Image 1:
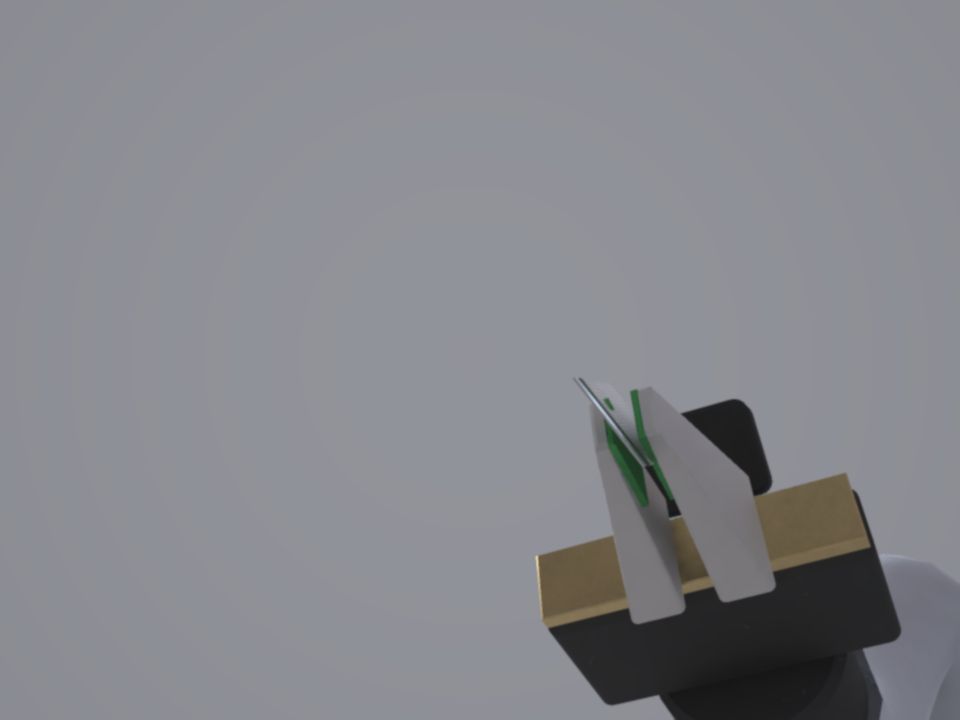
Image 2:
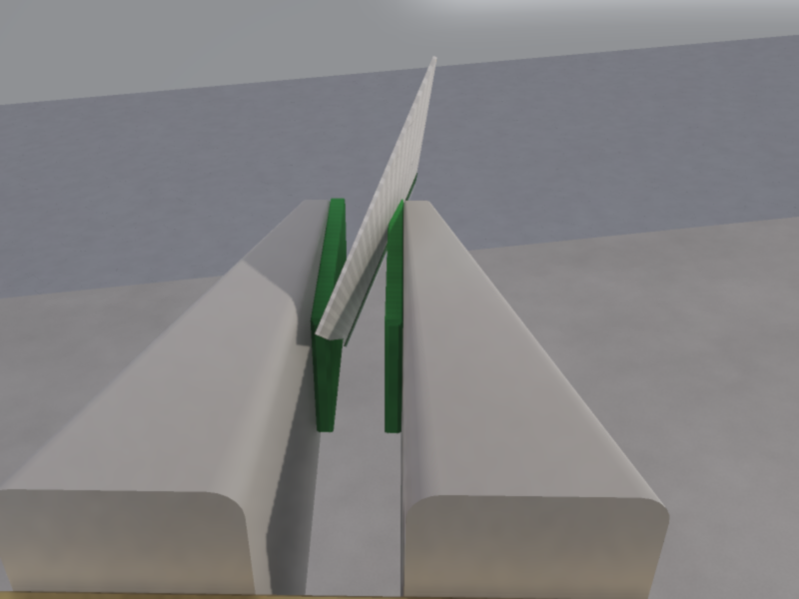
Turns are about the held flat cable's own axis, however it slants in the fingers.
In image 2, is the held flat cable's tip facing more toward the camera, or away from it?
Away
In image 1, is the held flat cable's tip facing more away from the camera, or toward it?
Toward
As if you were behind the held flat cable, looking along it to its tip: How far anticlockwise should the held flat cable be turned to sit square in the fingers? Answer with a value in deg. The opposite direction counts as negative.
21.9
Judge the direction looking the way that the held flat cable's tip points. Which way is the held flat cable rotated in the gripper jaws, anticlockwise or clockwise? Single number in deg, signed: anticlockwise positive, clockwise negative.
-21.9
